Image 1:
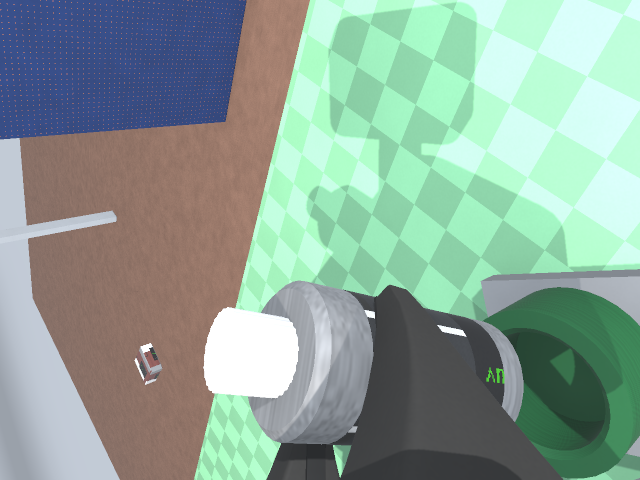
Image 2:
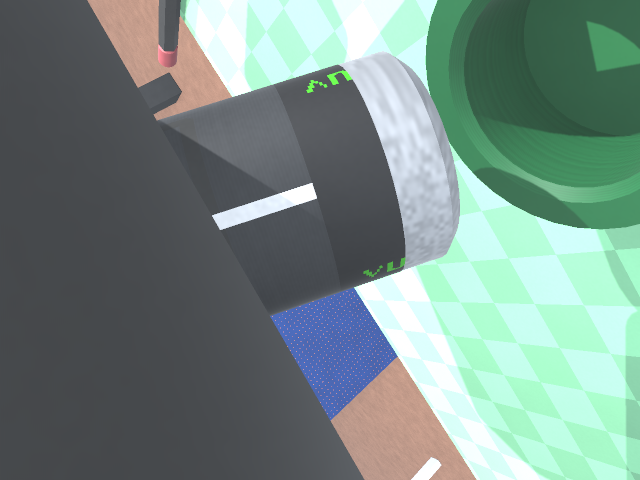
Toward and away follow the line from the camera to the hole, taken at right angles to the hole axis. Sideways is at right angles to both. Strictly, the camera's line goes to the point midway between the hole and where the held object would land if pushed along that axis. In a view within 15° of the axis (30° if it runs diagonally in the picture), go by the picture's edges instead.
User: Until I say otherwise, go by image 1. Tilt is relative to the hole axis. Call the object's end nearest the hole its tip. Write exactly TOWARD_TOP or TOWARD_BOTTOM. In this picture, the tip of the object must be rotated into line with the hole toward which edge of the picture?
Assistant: TOWARD_TOP

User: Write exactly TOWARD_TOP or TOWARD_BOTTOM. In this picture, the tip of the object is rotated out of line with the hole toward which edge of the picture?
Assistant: TOWARD_BOTTOM

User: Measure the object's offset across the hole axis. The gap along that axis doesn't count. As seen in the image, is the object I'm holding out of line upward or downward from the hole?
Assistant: upward
